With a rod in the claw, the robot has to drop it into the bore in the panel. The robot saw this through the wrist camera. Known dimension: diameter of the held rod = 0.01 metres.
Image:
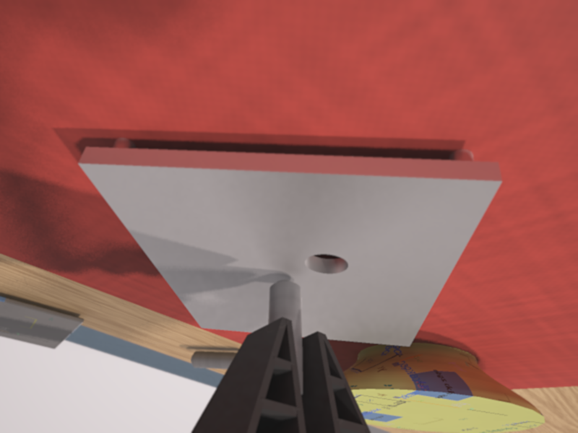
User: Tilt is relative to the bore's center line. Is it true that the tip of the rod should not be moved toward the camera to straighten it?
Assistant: No
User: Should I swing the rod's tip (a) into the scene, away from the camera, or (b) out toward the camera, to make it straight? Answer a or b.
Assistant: b
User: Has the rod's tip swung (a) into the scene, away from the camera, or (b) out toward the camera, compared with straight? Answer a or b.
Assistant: a
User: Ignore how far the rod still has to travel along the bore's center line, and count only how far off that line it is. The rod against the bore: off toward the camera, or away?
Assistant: away
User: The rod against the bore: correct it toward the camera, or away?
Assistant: toward the camera
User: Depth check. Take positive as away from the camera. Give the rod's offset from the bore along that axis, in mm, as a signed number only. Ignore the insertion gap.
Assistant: +12.5
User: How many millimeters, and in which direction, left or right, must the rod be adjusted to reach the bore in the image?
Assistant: 11.8 mm, right
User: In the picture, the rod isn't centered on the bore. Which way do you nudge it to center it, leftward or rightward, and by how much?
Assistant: Rightward, 11.8 mm
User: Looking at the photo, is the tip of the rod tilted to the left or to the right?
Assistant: To the left.
